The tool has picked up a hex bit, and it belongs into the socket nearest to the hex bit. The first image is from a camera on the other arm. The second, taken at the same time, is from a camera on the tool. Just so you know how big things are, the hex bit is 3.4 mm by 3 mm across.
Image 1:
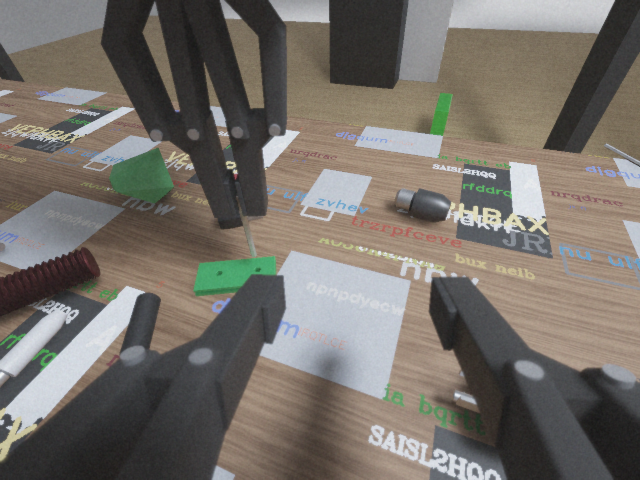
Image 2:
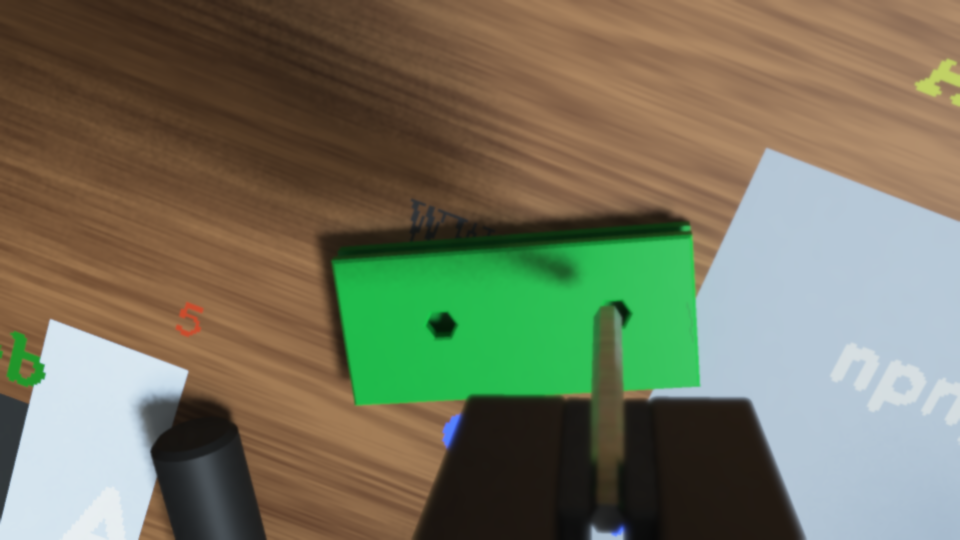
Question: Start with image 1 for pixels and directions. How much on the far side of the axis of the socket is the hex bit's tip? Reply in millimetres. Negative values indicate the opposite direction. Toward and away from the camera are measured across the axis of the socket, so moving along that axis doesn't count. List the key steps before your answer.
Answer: Image 1: leading end at (254, 255), socket at (257, 269)
Image 2: leading end at (607, 316), socket at (614, 314)
Let g be the gap along the axis, d the offset away from image 1's camera, and s the offset to the right in image 1
s ≈ 0.1 mm
In image 1 it looks 8.6 mm out along the axis: 0.68 g + 0.74 d = 8.6
In image 2 it looks 0.2 mm out along the axis: 0.37 g - 0.89 d - 0.26 s = 0.2
Solving: g = 8.9 mm, d = 3.4 mm
=> 3.4

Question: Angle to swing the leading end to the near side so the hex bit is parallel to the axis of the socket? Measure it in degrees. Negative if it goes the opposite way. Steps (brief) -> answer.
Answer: Leading end at (254, 255)
30 mm back along its center line: (244, 217)
If it were straight, that would be at (244, 217)
The difference has a component of 0.6 px to the near side
At about 1.17 px/mm, that's 0.6 / 1.17 = 0.5 mm
Its rear end leans asin(0.5 / 30) = 1° that way, so its leading end points to the far side
=> 1

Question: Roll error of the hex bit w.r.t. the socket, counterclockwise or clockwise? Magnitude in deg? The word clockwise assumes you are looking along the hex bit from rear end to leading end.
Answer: 4 degrees clockwise
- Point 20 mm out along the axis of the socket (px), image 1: (251, 246)
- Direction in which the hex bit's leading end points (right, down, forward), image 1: [0.03, 0.70, 0.71]
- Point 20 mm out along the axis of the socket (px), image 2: (615, 378)
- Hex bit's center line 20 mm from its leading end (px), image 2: (607, 388)
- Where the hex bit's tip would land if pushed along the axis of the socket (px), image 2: (607, 291)
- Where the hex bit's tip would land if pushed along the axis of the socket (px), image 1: (256, 265)

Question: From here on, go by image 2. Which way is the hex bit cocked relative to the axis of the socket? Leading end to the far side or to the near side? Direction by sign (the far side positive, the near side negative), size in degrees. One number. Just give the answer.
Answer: -1
